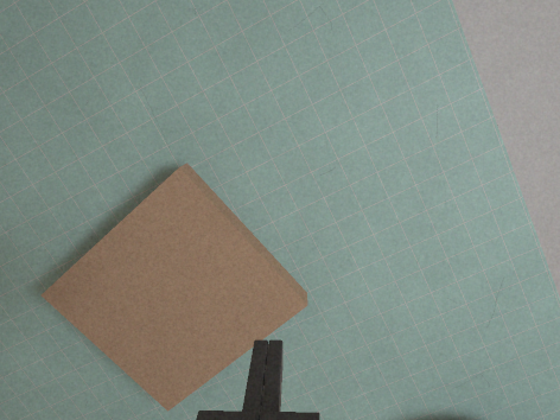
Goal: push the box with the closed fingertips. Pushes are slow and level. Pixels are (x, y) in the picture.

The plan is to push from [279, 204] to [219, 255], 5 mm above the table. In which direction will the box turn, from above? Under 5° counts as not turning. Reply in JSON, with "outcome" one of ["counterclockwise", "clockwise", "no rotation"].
{"outcome": "no rotation"}
